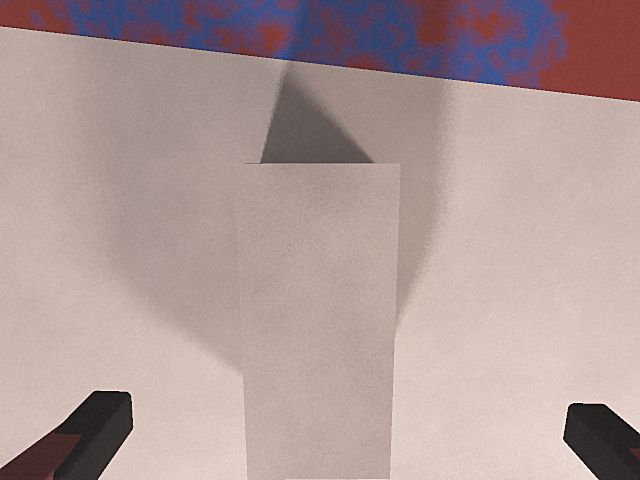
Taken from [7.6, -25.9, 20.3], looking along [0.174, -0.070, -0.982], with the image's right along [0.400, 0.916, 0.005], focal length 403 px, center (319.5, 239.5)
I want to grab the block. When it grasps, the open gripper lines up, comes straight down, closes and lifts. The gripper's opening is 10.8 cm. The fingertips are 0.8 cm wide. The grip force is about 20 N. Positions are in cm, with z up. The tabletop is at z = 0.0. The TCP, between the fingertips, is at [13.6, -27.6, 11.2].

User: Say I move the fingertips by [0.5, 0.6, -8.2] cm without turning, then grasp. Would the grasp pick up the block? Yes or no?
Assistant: Yes

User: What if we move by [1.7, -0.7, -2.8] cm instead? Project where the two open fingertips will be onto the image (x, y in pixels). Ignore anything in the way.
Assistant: [177, 410] and [507, 418]

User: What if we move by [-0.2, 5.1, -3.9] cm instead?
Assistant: [319, 278] and [638, 288]
